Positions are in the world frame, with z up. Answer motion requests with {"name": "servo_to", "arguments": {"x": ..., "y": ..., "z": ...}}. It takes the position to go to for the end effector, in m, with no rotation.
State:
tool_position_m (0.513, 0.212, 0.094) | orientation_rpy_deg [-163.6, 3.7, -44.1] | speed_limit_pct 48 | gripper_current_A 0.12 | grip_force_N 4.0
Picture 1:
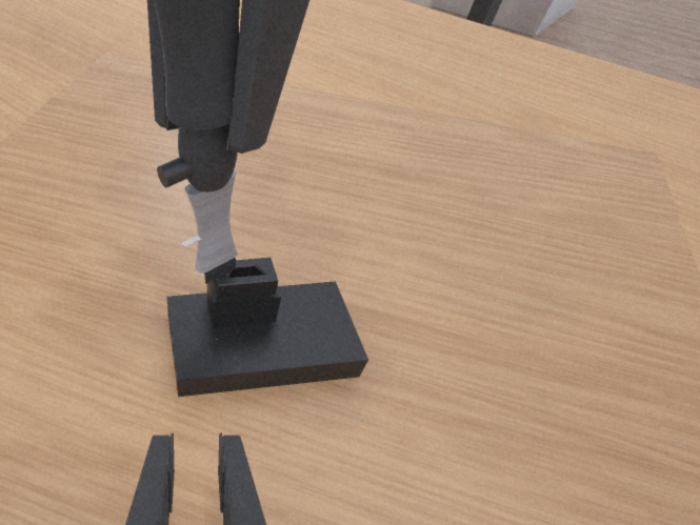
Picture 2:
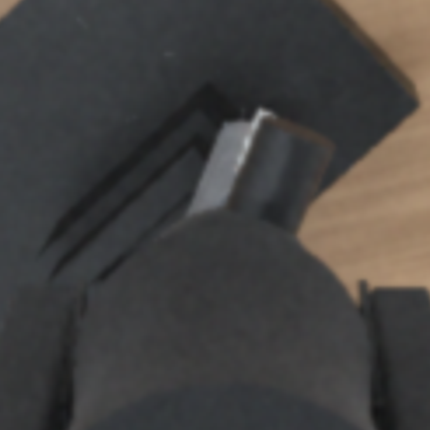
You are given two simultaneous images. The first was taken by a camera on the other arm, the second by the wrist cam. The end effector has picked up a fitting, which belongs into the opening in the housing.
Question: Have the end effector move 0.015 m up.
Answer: {"name": "servo_to", "arguments": {"x": 0.513, "y": 0.212, "z": 0.109}}

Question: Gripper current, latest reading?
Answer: 0.12 A
